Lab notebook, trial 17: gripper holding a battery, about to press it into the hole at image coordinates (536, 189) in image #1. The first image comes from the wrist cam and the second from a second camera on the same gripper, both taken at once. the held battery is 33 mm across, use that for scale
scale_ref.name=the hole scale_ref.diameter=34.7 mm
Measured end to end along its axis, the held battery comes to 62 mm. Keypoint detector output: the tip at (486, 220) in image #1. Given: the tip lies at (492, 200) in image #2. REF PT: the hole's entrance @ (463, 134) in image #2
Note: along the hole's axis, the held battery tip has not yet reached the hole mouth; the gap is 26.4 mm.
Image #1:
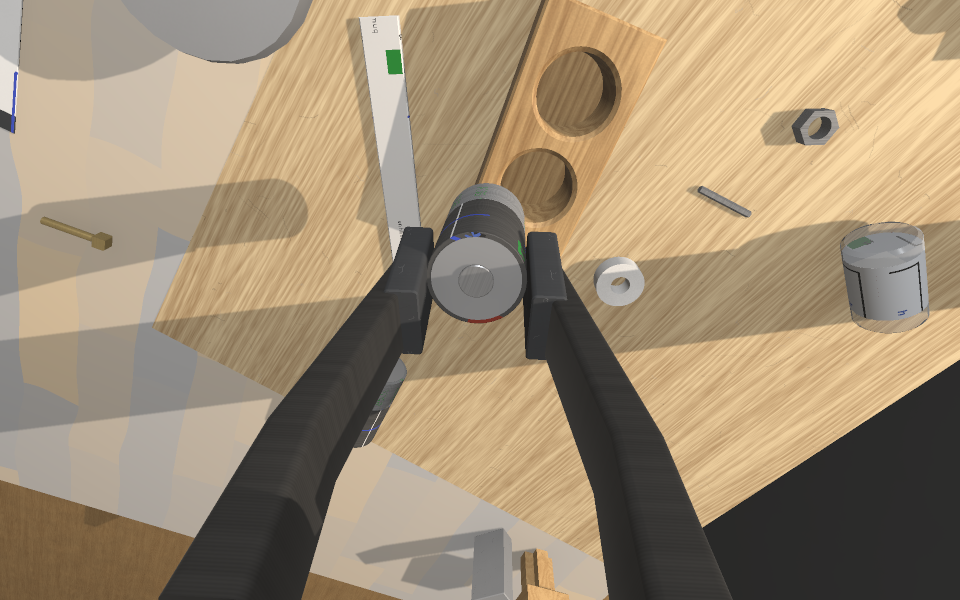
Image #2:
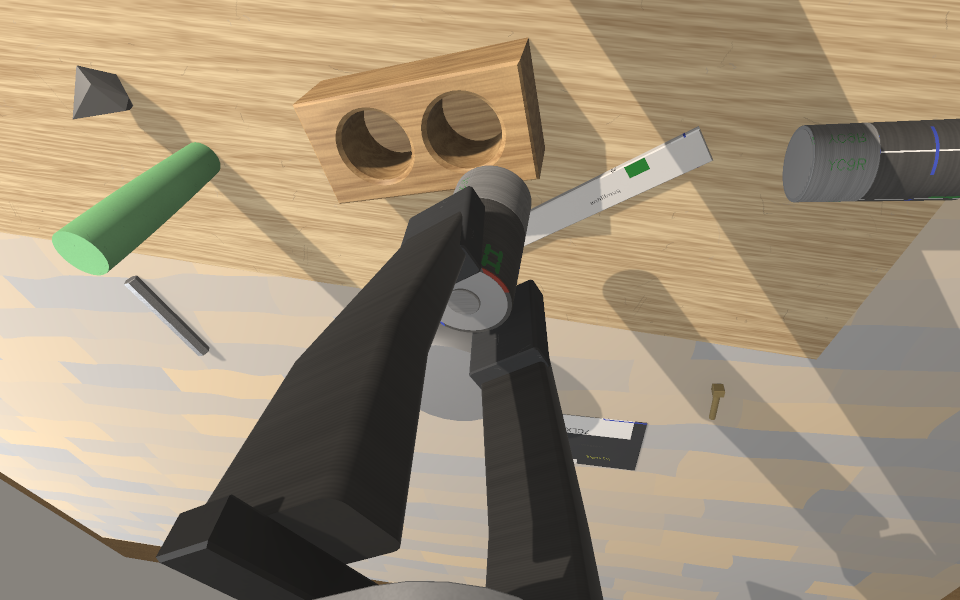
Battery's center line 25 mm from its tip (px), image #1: (483, 240)
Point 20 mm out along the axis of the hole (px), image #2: (453, 155)
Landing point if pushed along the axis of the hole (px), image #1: (488, 202)
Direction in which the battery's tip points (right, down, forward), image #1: [0.07, -0.46, 0.88]

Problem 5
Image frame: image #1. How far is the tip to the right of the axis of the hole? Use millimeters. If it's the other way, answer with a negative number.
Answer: -23.6

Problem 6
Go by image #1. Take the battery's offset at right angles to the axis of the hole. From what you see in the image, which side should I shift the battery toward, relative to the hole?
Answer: The right
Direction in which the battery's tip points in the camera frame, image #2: [0.18, -0.70, 0.70]
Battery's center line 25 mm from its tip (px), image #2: (482, 235)
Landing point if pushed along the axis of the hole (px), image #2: (501, 170)

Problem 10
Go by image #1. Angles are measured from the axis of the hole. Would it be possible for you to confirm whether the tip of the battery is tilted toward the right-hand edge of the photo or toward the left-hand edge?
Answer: It is tilted toward the right-hand edge.

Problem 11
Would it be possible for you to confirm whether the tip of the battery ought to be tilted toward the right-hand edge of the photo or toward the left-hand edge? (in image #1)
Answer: It ought to be tilted toward the left-hand edge.

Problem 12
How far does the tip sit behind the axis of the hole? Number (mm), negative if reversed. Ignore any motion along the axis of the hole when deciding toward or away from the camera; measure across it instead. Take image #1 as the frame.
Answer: 4.0

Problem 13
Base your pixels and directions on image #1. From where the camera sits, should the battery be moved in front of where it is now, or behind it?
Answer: in front

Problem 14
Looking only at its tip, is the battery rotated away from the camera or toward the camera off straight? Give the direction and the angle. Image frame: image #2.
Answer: Toward the camera, 2°

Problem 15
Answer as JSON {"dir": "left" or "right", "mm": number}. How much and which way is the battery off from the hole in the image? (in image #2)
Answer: {"dir": "right", "mm": 22.2}
